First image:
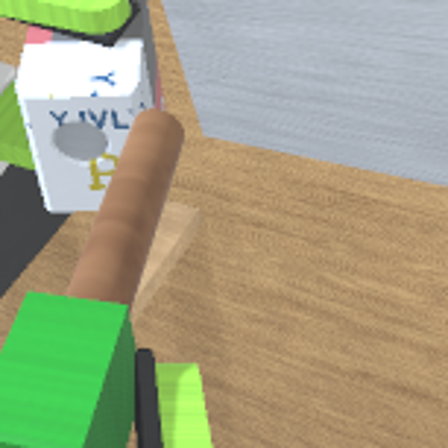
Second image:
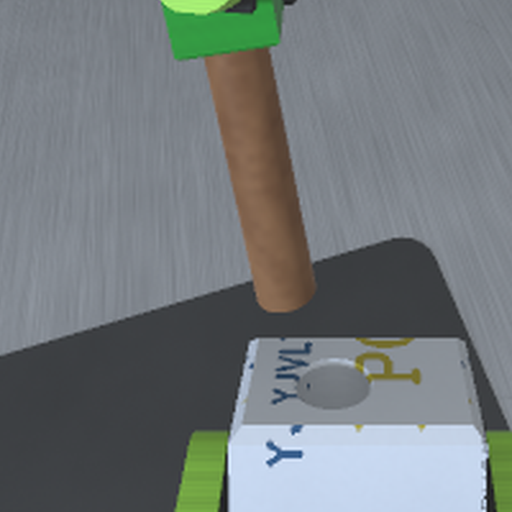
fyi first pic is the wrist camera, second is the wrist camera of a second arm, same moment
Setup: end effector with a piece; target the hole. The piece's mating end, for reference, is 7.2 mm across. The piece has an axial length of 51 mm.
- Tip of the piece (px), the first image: [158, 131]
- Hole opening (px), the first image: [80, 143]
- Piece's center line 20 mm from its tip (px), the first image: [120, 238]
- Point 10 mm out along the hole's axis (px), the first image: [72, 200]
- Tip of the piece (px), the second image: [286, 291]
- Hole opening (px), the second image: [333, 383]
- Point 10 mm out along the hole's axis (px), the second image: [332, 296]
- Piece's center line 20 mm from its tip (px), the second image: [256, 146]
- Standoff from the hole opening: 3.7 mm
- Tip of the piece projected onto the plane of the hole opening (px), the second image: [286, 320]
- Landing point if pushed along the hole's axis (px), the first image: [159, 110]

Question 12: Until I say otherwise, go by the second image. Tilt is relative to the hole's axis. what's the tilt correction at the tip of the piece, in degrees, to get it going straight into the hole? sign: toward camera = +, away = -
+9°

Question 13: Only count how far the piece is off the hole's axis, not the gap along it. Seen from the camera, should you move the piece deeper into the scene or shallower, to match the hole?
Shallower

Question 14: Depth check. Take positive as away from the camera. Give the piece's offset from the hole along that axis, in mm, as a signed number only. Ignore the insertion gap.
+12.5

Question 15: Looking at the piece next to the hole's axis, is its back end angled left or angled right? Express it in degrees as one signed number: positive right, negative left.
-9

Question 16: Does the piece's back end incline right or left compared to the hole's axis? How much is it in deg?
9 degrees left

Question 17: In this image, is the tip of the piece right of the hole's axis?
No

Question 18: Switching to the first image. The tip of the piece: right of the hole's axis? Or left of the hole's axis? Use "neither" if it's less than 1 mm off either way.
Right

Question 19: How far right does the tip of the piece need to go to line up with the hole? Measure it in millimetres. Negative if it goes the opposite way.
-10.7
